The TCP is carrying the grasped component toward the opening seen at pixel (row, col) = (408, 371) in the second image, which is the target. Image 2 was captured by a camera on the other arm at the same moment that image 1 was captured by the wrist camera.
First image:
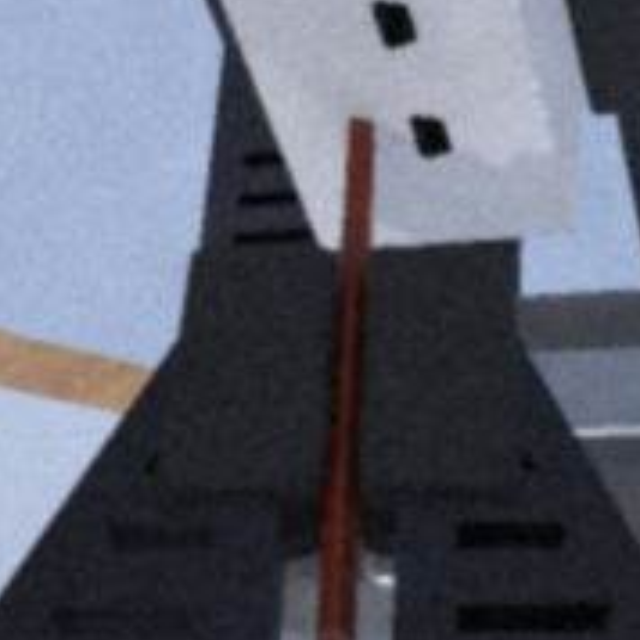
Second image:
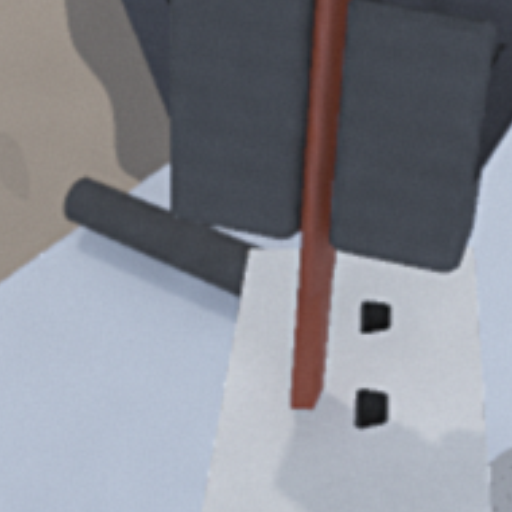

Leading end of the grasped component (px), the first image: (362, 135)
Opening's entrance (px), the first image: (431, 136)
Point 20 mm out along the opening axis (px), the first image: (397, 367)
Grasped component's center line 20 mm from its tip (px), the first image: (350, 351)
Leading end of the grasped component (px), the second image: (307, 396)
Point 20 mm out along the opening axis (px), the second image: (362, 183)
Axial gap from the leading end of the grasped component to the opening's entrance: 0 mm
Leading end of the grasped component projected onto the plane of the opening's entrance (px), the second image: (307, 400)
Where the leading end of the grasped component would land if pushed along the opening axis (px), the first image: (362, 132)
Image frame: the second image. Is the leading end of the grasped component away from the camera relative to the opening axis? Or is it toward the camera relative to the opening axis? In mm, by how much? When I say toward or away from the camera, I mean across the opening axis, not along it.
1 mm away
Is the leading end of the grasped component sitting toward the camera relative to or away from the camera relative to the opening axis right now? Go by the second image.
Away
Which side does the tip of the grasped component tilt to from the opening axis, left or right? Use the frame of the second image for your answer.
Left
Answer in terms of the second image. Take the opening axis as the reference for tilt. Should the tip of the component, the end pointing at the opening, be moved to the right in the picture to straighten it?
Yes
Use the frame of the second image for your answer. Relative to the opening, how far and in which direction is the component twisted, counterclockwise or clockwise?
It's twisted 13° clockwise.
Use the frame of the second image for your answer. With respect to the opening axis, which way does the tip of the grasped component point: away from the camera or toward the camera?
Toward
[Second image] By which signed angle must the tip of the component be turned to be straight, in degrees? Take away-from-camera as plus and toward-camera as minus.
+3°
